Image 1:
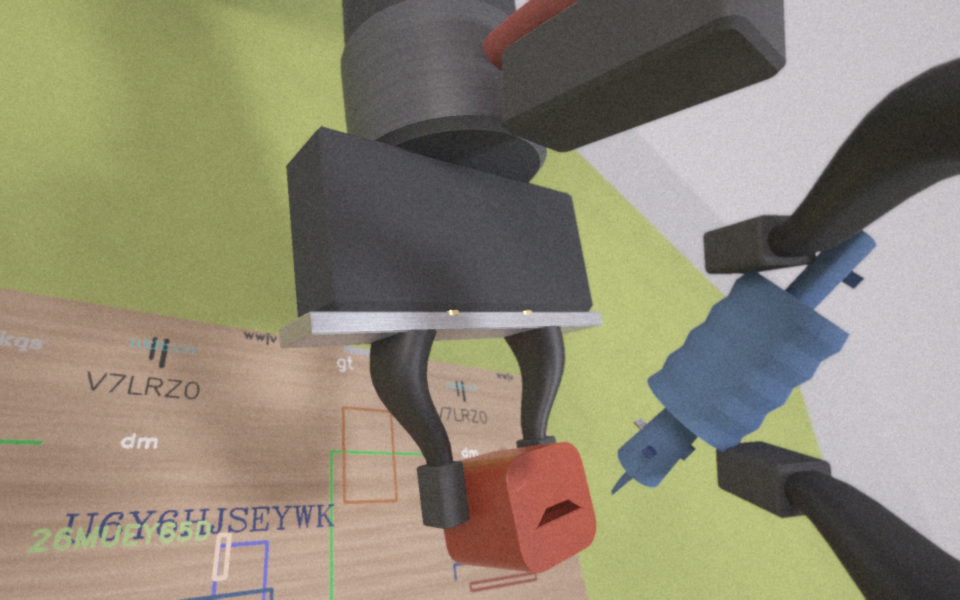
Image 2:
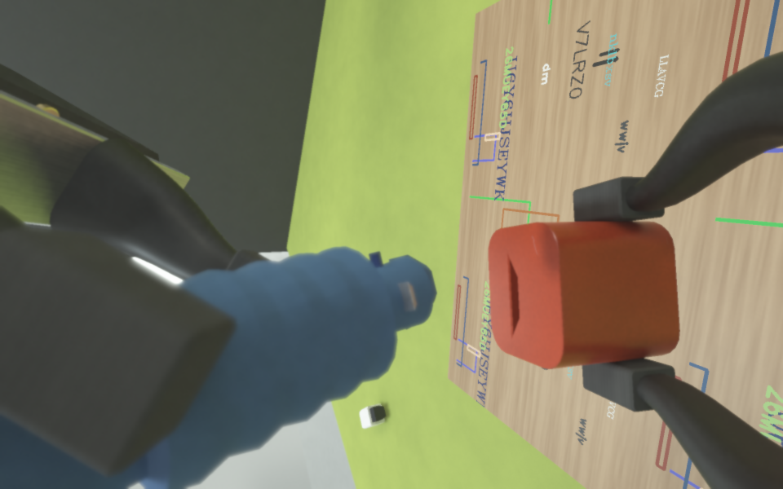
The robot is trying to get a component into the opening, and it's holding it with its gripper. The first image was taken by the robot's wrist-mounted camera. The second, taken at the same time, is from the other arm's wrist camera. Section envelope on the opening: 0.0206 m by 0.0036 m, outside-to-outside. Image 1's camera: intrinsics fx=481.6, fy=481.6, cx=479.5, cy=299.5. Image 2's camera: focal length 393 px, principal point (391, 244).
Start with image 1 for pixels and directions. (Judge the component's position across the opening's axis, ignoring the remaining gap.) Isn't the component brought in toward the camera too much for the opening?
Yes

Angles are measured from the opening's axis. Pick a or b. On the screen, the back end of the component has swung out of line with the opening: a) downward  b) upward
b

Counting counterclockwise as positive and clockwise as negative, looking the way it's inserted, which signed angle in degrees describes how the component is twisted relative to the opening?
6.0°

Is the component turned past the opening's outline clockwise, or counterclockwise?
counterclockwise

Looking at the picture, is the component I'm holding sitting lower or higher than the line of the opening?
higher

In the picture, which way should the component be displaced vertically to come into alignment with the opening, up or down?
Down

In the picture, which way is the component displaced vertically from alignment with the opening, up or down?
Up
